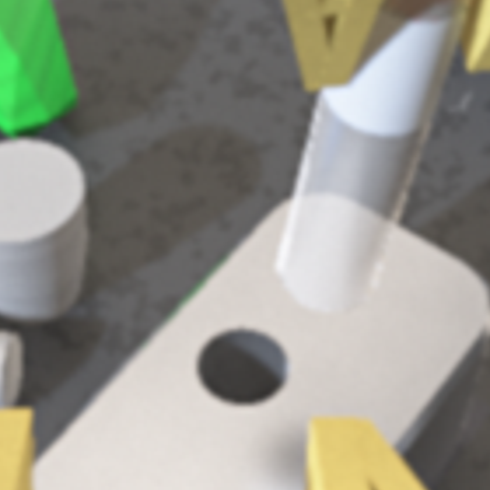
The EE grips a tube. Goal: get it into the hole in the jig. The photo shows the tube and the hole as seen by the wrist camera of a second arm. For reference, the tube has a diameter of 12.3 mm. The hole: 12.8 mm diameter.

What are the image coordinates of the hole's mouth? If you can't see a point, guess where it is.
(242, 366)

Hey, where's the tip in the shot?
(326, 275)

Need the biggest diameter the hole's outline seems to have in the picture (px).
94 px

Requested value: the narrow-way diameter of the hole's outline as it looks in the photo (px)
78 px

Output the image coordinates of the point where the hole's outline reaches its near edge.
(237, 406)

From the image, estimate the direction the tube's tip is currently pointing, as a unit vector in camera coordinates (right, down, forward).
[-0.10, 0.65, 0.76]

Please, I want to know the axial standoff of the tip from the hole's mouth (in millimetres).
23.0 mm

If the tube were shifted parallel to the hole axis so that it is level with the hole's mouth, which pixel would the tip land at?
(312, 376)

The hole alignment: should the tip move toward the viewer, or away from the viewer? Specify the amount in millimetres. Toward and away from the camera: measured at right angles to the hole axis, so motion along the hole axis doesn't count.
Away, 0.4 mm
